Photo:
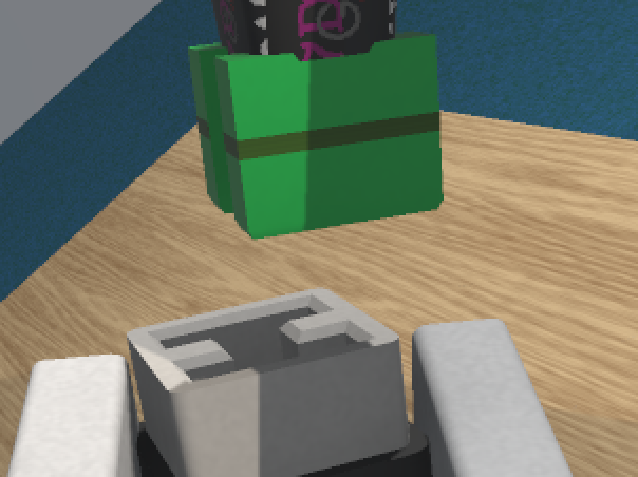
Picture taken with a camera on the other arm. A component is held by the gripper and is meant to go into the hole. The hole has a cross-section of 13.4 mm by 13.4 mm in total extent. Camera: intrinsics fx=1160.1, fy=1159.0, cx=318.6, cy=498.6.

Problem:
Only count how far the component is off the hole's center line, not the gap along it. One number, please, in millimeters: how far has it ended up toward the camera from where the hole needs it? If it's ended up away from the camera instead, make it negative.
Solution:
+8.6 mm

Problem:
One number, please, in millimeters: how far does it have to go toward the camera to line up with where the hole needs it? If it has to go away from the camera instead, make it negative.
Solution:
-8.6 mm

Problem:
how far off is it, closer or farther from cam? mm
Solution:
closer, 8.6 mm

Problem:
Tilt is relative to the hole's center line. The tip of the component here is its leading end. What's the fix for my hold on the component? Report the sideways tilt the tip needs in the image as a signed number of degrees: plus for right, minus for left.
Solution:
1.9°

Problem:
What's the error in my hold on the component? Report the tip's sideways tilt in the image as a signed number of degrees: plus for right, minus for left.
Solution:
-1.9°

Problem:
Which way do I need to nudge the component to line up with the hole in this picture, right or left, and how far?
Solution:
Left, 6.1 mm

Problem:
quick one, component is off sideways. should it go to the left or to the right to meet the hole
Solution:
to the left
